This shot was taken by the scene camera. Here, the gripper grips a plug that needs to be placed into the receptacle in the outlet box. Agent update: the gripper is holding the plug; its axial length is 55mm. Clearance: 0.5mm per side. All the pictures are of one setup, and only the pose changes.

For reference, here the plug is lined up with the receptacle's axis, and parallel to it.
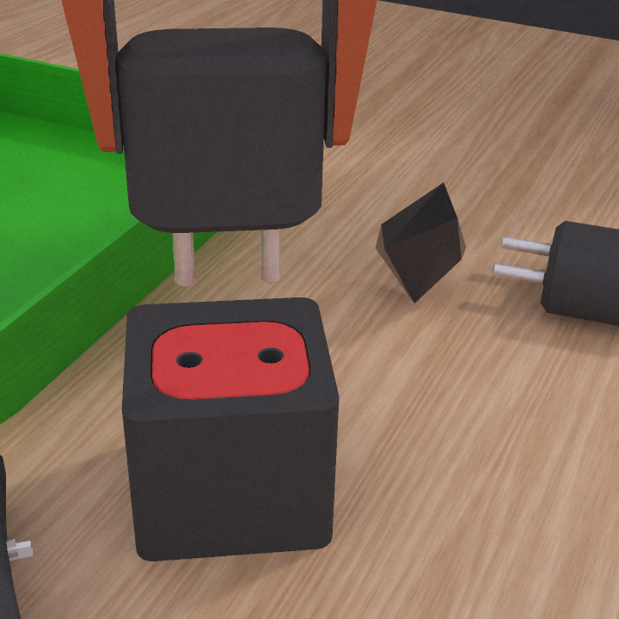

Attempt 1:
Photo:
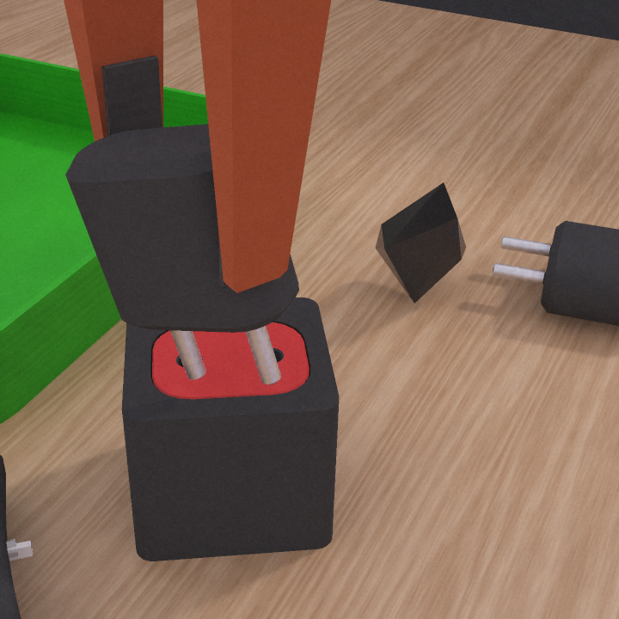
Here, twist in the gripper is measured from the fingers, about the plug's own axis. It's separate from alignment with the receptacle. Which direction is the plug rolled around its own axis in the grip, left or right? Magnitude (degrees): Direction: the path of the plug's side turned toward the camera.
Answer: Right, 28.9°
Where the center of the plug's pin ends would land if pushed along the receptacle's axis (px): (234, 406)
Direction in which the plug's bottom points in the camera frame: [0.24, 0.85, 0.47]

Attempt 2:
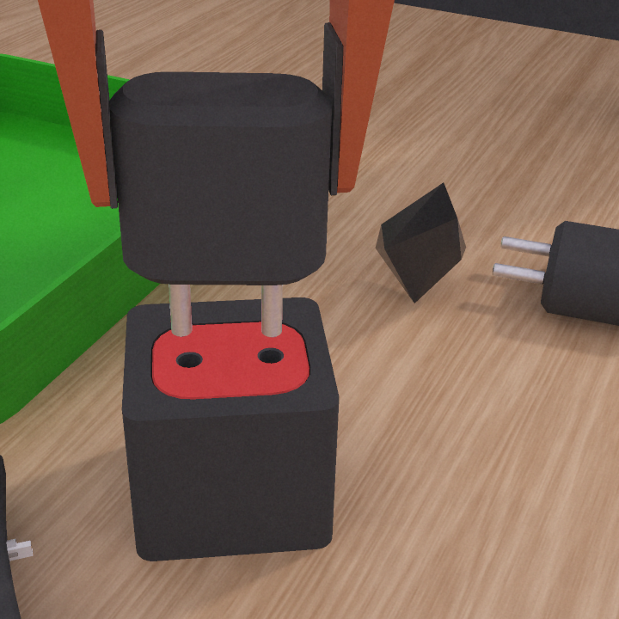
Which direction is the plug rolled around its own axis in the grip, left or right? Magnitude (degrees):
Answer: Left, 8.2°
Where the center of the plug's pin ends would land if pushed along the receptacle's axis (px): (228, 398)
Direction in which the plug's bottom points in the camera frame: [-0.03, 0.83, 0.56]

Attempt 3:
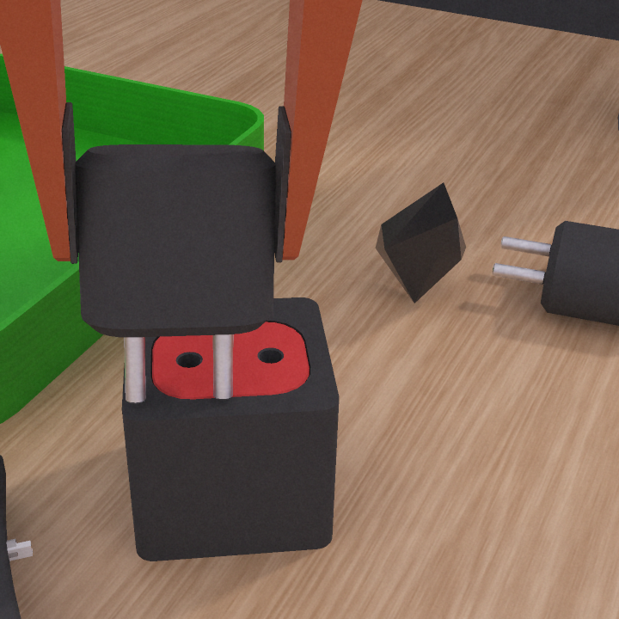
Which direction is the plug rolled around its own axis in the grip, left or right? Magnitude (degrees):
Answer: Right, 1.3°
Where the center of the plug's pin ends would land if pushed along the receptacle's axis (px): (180, 403)
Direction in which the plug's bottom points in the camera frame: [-0.03, 0.96, 0.28]

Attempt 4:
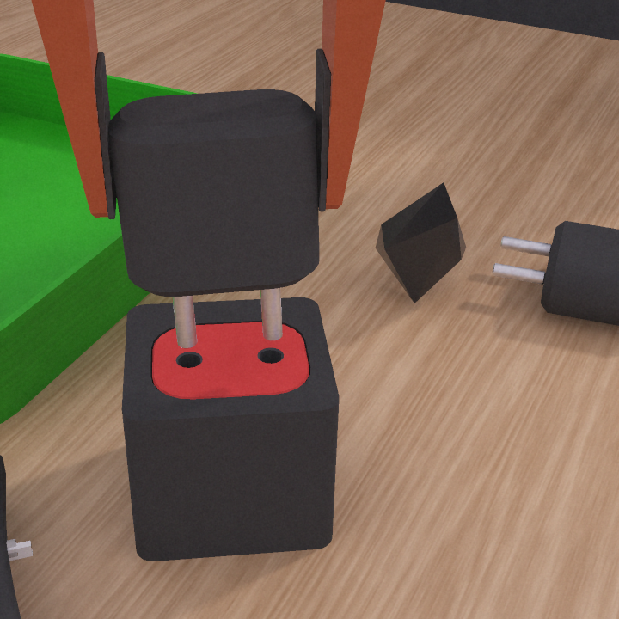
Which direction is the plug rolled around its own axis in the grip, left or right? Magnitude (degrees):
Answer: Left, 0.1°
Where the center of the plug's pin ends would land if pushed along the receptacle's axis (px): (231, 377)
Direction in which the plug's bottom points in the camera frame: [0.03, 0.85, 0.52]

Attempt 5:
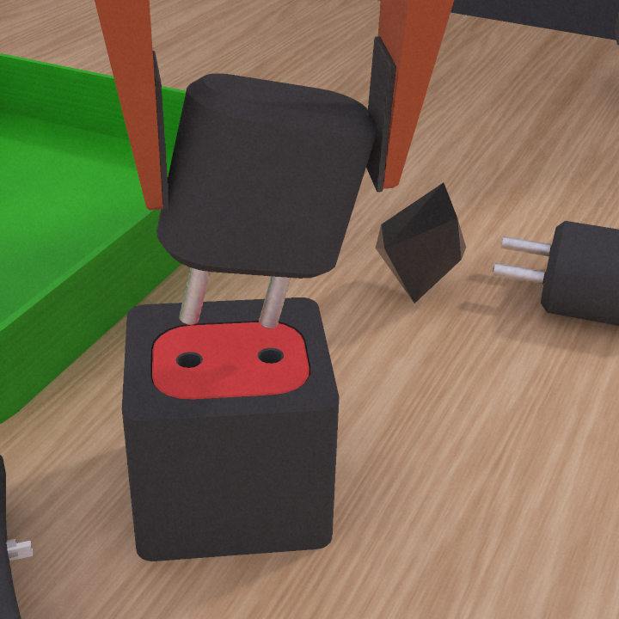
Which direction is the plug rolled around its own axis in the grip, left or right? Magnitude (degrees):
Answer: Right, 6.8°
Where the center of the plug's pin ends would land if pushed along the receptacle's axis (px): (229, 362)
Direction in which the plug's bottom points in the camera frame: [-0.26, 0.85, 0.46]
